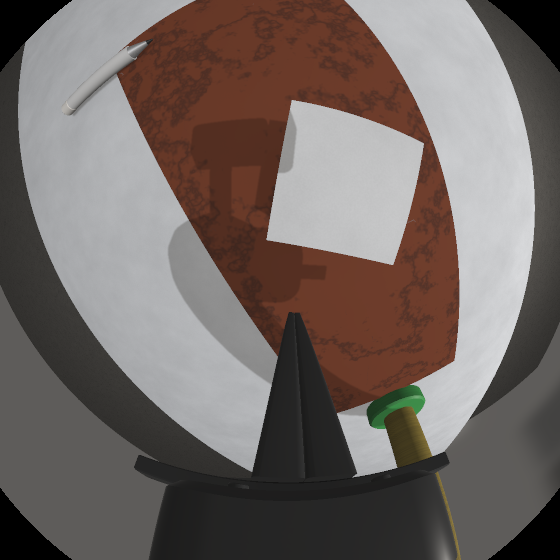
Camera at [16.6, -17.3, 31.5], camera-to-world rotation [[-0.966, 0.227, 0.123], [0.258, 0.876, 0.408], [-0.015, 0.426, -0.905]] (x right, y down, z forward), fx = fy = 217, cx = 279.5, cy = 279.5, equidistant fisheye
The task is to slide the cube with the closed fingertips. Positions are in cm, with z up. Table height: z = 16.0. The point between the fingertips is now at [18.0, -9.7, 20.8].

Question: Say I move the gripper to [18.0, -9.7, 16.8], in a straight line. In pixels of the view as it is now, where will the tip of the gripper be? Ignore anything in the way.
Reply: [291, 289]

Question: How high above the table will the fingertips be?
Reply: 0.8 cm

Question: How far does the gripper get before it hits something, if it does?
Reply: All the way

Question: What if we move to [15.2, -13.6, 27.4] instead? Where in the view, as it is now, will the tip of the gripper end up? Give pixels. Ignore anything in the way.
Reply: [374, 324]

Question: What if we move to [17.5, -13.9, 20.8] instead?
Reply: [283, 253]

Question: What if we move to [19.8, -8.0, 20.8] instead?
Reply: [271, 346]

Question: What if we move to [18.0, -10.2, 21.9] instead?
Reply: [291, 324]
